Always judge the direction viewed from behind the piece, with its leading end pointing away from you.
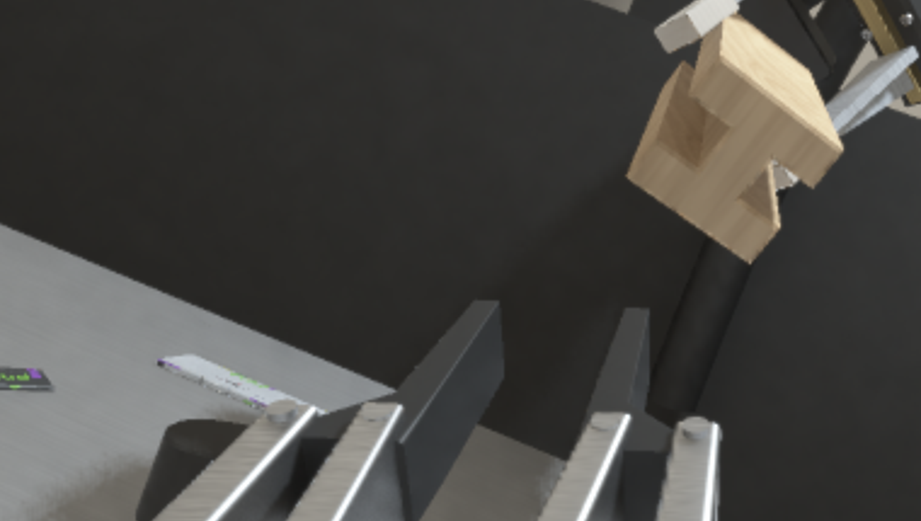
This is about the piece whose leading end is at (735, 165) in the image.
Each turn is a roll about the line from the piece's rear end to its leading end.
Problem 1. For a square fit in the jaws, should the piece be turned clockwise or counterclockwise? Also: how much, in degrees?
counterclockwise, 21 deg
